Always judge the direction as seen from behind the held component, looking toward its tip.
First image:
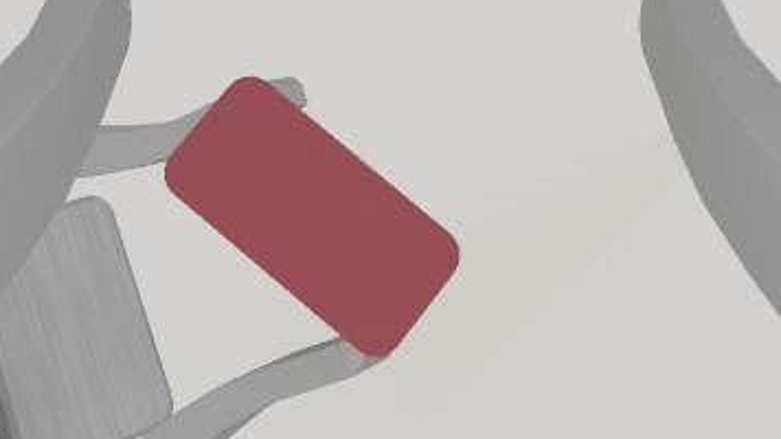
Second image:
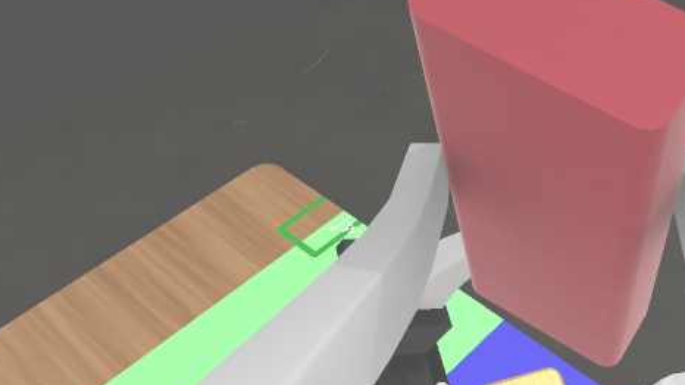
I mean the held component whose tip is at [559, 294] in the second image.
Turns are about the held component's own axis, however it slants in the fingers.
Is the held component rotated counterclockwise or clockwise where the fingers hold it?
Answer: Clockwise
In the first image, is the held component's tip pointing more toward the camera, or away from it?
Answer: Toward
